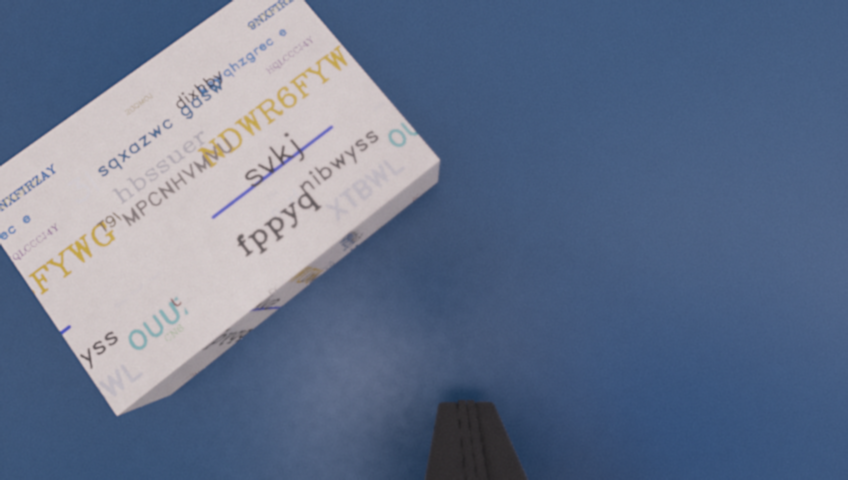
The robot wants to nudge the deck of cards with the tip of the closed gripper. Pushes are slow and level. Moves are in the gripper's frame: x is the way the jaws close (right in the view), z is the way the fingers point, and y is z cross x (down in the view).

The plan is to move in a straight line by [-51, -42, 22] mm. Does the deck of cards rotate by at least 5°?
No
